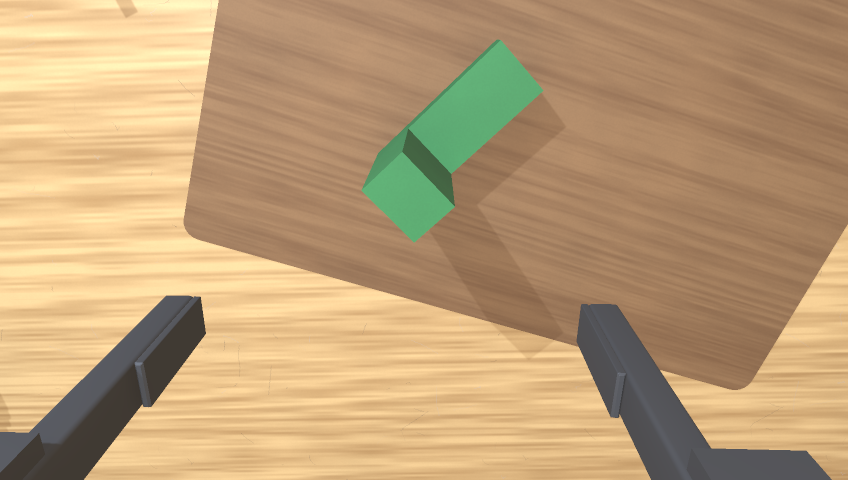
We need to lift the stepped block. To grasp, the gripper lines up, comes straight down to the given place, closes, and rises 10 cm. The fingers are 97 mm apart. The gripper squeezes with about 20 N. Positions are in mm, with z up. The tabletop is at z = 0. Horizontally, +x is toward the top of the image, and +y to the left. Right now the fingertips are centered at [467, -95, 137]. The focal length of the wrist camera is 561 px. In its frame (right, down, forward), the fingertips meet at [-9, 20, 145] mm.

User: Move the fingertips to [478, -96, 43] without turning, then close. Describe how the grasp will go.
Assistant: It's held firmly, and lifts cleanly.
